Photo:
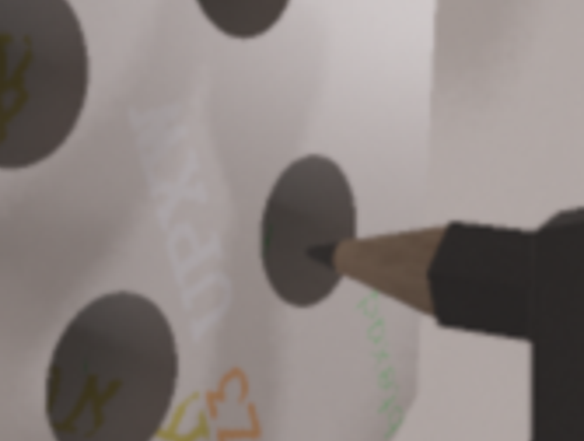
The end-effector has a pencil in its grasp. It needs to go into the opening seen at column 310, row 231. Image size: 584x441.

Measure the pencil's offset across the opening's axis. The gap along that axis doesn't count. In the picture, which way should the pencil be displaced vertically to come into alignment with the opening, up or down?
Up
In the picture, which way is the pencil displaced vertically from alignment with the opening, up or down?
Down
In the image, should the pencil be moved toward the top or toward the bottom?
Top
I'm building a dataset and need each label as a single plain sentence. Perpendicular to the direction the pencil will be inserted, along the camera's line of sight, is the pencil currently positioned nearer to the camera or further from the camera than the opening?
It is positioned nearer to the camera.
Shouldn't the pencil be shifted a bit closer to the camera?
No
